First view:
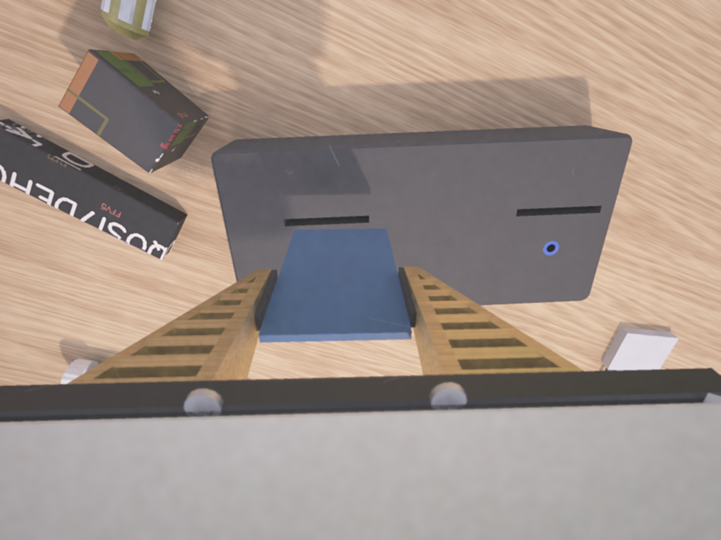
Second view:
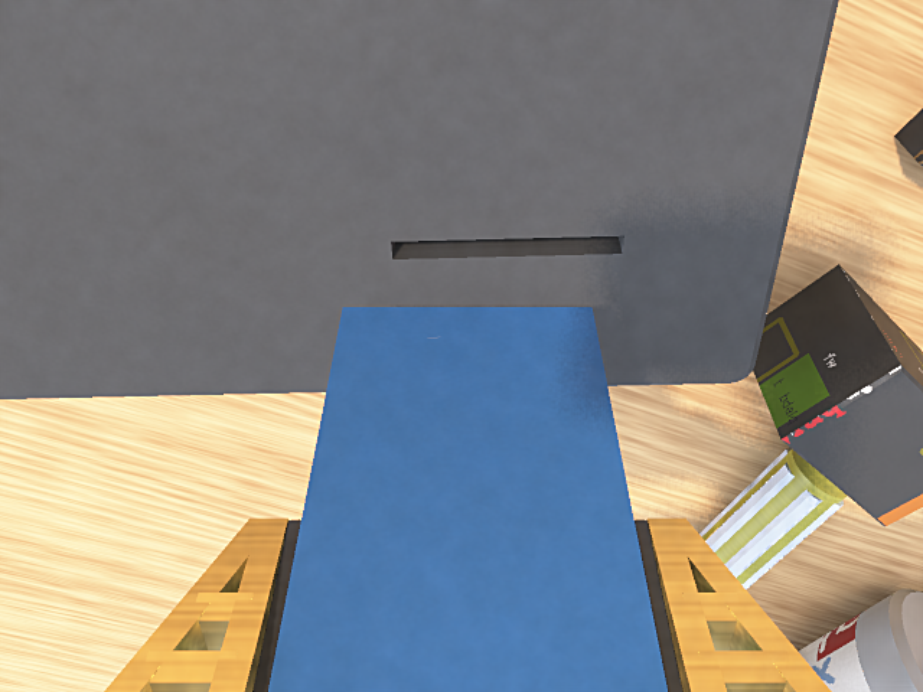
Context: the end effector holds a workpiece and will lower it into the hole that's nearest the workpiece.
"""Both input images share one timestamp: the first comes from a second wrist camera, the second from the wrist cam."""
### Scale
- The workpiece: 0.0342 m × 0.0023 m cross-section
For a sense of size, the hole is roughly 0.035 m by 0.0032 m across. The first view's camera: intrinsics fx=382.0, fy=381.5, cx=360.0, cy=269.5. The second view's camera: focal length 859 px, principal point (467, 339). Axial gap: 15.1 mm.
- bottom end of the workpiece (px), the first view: (340, 231)
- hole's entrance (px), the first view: (326, 220)
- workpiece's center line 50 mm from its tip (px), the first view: (337, 303)
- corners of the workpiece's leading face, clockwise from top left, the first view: (294, 229), (386, 228), (386, 234), (294, 235)
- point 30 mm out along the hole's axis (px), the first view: (322, 251)
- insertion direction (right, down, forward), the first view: [-0.03, -0.46, 0.89]
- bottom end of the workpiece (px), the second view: (467, 312)
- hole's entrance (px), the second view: (507, 247)
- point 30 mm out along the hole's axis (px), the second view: (516, 376)
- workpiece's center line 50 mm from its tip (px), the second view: (467, 632)
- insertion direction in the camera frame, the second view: [0.00, -0.62, 0.79]
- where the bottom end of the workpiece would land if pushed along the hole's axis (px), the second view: (467, 254)
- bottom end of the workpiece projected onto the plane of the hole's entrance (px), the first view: (341, 218)

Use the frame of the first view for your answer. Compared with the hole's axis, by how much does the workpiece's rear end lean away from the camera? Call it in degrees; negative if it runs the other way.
0

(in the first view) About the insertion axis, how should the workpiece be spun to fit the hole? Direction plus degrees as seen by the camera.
CCW 2°

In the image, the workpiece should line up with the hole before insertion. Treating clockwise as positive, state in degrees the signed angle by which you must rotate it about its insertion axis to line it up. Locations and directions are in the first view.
-2°

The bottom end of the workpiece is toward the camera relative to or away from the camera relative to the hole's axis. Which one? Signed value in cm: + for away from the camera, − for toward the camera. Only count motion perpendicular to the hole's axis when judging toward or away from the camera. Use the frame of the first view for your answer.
-0.18
